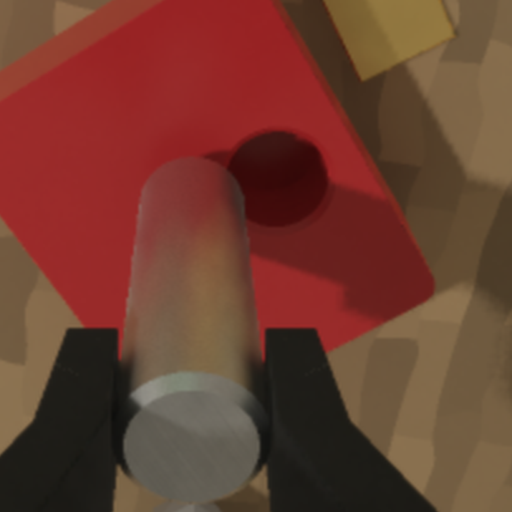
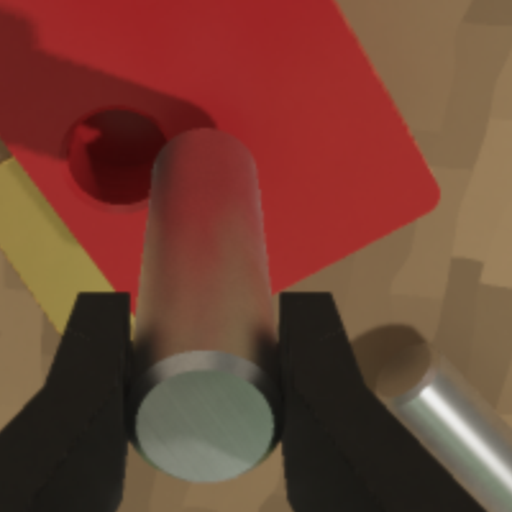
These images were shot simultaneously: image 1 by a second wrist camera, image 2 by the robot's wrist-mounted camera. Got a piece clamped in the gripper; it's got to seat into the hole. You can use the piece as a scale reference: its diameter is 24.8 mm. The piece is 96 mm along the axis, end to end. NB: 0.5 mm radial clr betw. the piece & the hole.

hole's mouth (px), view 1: x=277, y=182
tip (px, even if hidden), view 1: x=191, y=202
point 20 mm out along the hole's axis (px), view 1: x=284, y=215
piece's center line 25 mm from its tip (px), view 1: x=191, y=247
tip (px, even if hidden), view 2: x=204, y=173
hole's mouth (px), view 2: x=118, y=160
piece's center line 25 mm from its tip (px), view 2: x=204, y=220
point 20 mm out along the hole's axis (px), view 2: x=111, y=194
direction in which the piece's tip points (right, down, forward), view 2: [0.00, -0.40, 0.91]
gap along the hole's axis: 10 mm
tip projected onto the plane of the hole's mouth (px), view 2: x=204, y=157
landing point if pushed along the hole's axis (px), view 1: x=191, y=186

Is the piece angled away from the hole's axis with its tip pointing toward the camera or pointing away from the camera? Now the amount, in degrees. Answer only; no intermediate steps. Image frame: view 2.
0°

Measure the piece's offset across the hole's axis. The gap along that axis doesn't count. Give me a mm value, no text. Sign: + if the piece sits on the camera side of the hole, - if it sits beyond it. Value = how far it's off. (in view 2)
3

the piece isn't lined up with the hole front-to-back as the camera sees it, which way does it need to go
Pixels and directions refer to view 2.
back, away from the camera

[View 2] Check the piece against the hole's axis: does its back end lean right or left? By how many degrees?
0°
